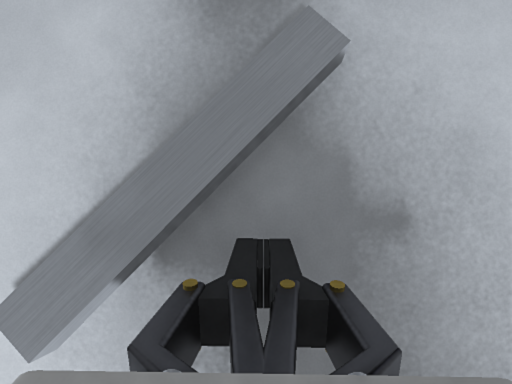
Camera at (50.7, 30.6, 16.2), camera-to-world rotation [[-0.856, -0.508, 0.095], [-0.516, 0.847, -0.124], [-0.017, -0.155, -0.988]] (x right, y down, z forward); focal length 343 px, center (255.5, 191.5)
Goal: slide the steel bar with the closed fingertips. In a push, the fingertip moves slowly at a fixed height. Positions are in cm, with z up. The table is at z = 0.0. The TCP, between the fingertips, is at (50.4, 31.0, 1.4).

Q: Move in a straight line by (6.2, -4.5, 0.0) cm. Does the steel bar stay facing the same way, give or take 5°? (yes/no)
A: no

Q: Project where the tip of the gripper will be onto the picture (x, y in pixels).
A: (196, 100)

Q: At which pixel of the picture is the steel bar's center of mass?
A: (184, 175)
